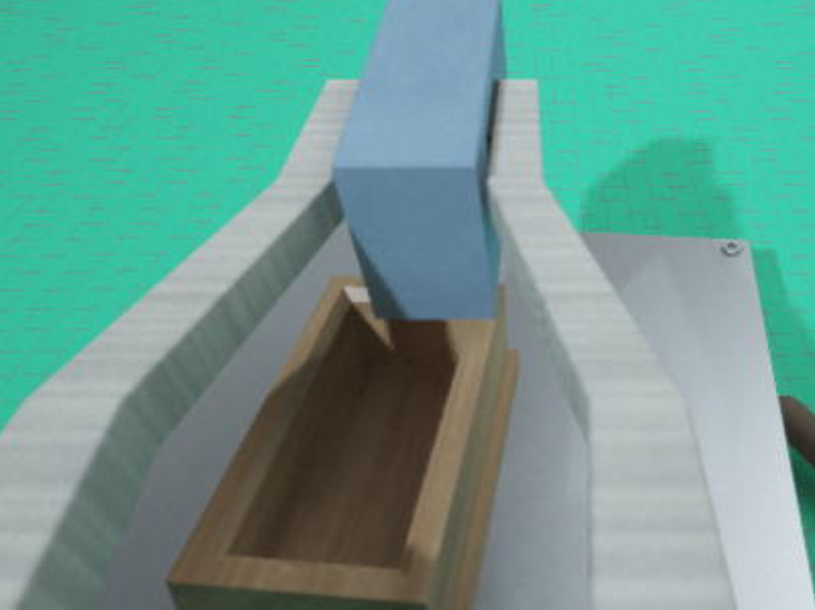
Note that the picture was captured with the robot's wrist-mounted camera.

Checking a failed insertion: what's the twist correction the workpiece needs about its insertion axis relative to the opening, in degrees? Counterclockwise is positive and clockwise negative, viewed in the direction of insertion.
-4°
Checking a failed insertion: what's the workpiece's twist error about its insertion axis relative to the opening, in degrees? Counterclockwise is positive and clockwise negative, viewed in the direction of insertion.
4°
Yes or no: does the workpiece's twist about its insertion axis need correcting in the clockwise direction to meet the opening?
Yes
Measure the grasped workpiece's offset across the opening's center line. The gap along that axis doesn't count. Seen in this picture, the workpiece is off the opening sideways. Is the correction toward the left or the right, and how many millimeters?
Toward the left, 19 mm
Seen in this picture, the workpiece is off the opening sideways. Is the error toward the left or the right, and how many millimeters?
Toward the right, 19 mm
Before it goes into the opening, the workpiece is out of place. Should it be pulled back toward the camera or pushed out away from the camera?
Pulled back
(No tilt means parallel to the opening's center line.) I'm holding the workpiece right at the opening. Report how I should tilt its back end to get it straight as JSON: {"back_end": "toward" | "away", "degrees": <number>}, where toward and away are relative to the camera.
{"back_end": "away", "degrees": 12}
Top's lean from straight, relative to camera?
12° toward the camera.
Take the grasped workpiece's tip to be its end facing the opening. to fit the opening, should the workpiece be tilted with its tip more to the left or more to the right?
left
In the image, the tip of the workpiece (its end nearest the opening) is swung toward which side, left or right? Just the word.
right
